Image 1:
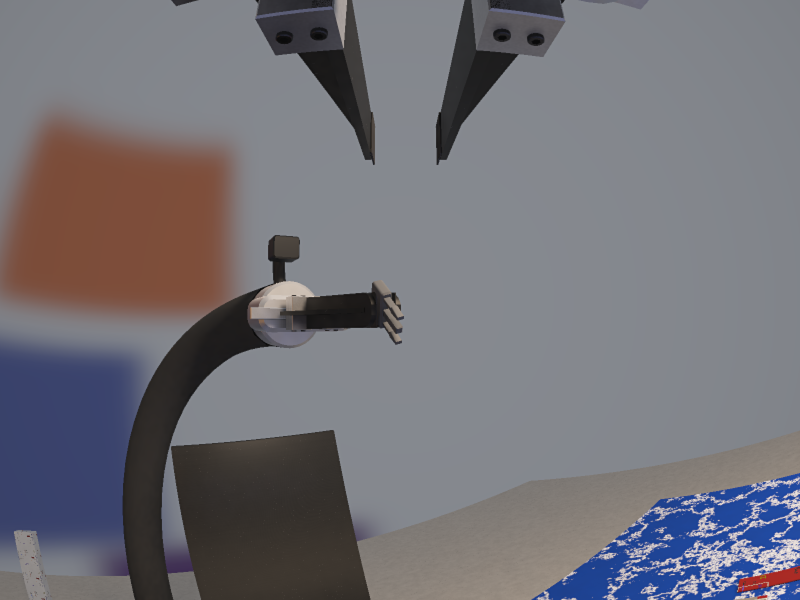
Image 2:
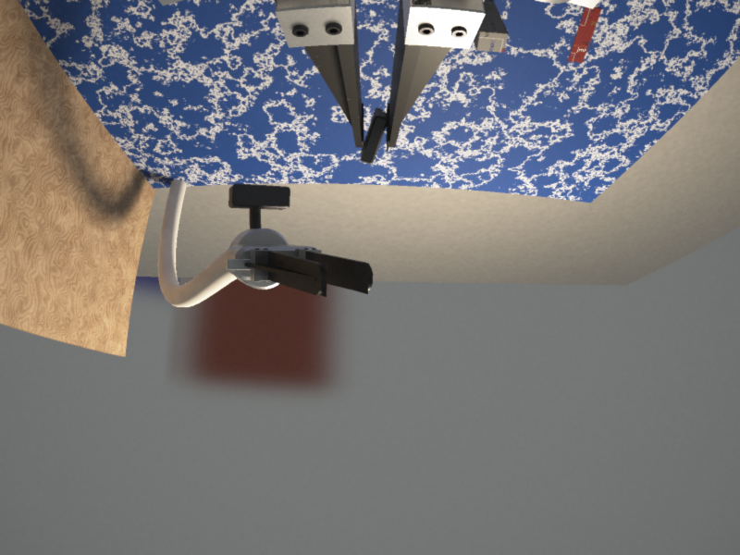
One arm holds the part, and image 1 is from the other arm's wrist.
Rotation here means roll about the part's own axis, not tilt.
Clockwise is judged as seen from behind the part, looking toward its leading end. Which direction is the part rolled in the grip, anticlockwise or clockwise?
Clockwise
